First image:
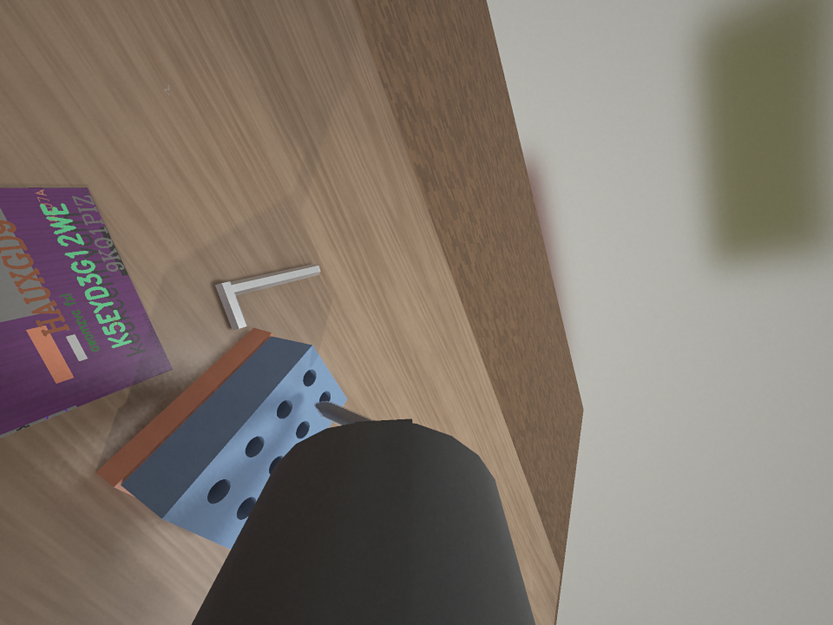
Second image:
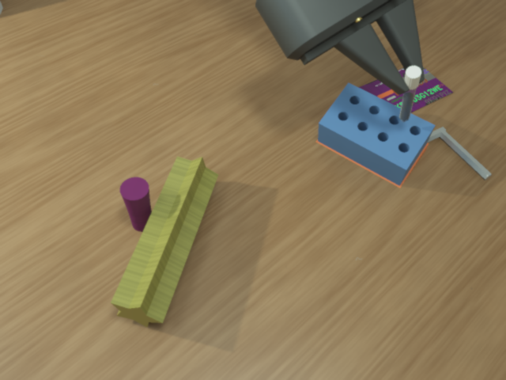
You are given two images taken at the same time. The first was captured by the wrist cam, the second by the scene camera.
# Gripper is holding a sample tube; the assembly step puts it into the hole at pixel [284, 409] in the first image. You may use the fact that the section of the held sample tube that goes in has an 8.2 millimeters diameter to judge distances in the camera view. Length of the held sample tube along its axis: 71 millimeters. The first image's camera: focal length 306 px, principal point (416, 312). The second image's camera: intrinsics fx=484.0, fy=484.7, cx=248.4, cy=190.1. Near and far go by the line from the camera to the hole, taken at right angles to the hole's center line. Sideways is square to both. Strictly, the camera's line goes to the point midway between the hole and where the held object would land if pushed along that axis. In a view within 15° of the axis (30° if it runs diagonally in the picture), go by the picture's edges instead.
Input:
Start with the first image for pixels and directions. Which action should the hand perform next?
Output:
Tilt the sample tube's tail end 4.2° up in the image and 3.5° toward the camera, pivoting on its tip. Move the sample tube 6.8 mm down in the image and 6.5 mm toward the camera. Then slide it straight in.
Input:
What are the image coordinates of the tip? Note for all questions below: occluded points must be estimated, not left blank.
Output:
(315, 404)
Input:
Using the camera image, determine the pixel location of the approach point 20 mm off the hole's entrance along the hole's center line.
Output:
(314, 420)
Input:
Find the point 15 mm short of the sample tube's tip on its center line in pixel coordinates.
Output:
(338, 414)
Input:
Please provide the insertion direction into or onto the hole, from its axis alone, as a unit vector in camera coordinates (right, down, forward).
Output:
[-0.88, -0.11, 0.45]
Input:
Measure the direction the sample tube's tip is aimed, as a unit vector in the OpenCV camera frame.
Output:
[-0.88, -0.20, 0.43]
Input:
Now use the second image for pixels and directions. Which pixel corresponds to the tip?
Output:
(403, 121)
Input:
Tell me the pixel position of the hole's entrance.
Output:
(394, 120)
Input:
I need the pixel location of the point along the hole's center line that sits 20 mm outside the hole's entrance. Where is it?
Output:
(398, 107)
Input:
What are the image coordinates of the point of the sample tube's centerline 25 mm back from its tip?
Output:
(406, 105)
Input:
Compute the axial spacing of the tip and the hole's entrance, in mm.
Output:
10.9
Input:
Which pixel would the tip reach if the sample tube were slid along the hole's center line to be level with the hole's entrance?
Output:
(401, 127)
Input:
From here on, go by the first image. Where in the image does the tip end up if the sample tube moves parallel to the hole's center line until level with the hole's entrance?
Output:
(299, 399)
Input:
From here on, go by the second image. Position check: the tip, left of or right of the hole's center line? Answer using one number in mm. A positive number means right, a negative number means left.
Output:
7.5
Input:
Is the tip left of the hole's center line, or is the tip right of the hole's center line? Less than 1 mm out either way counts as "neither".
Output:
Right
